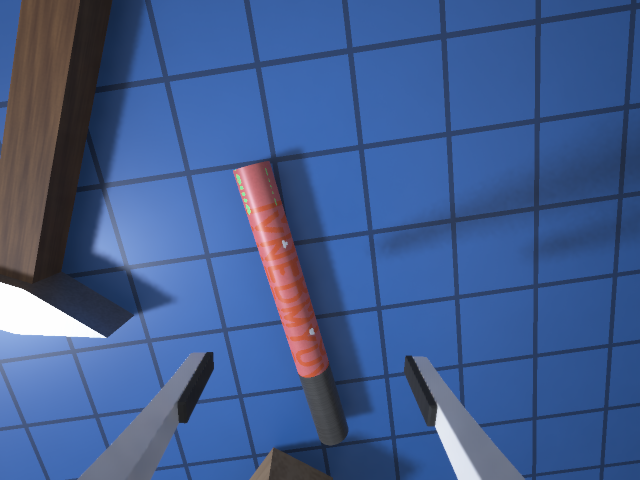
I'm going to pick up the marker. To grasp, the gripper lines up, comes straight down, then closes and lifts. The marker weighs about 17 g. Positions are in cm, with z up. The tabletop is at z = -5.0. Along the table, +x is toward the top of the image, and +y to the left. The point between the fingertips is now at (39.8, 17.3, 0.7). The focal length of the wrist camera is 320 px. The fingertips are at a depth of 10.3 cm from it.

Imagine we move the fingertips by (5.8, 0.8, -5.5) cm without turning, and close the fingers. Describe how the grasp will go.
It's held firmly, and lifts cleanly.

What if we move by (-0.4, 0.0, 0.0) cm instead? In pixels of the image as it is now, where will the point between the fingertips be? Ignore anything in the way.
(309, 371)

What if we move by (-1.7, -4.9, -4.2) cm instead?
(417, 338)

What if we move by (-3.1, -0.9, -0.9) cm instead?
(334, 422)

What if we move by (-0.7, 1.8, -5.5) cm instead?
(274, 308)

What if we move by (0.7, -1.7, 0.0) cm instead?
(362, 341)

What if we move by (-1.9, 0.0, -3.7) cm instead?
(311, 350)

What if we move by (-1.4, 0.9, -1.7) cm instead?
(287, 367)
